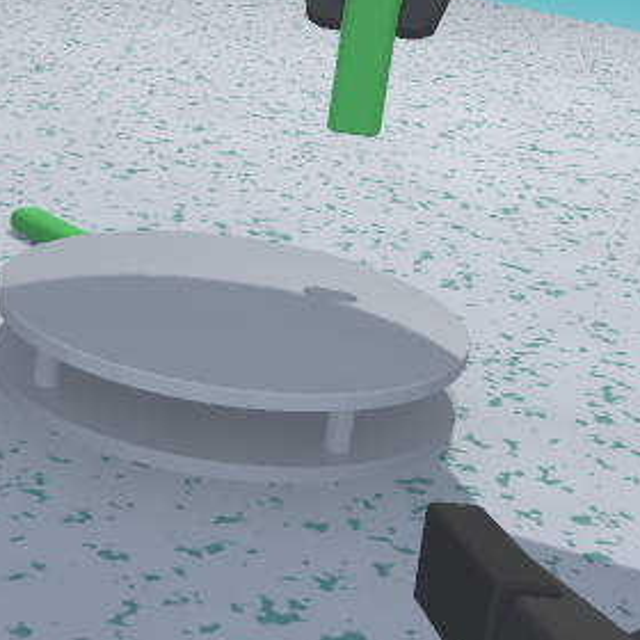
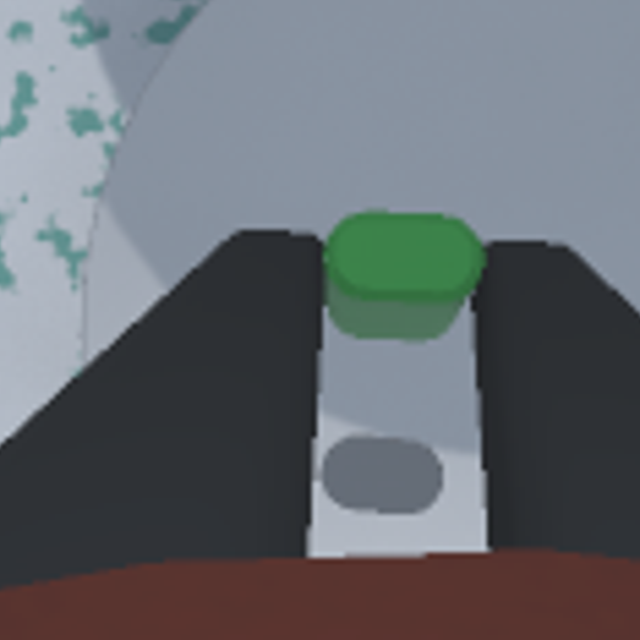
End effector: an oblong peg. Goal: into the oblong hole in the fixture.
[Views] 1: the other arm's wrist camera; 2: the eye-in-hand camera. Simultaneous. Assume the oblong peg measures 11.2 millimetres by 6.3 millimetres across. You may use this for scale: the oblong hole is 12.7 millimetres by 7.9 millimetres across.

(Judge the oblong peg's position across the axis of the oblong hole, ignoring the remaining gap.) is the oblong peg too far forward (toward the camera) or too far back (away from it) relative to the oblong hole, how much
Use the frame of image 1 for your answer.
too far forward, 13.7 mm
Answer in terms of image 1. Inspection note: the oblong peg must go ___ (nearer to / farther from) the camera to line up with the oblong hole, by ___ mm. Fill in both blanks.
Farther from, 13.7 mm
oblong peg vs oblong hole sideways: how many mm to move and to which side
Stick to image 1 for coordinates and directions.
0.9 mm, right
